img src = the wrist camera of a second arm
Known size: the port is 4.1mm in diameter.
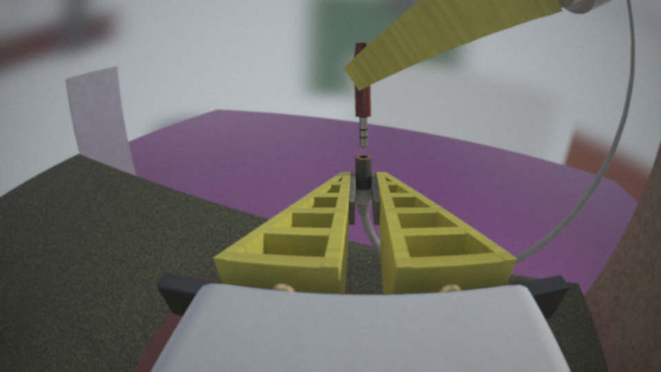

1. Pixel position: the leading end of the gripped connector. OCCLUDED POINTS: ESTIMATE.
[363, 146]
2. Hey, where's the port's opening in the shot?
[363, 156]
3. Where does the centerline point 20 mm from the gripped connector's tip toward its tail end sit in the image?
[362, 102]
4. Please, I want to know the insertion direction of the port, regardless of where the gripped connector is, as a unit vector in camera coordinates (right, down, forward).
[0.05, 0.90, 0.44]
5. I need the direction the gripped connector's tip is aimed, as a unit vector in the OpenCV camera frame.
[0.05, 0.90, 0.43]
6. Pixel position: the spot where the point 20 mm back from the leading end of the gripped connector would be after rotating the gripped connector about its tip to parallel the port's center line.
[362, 102]
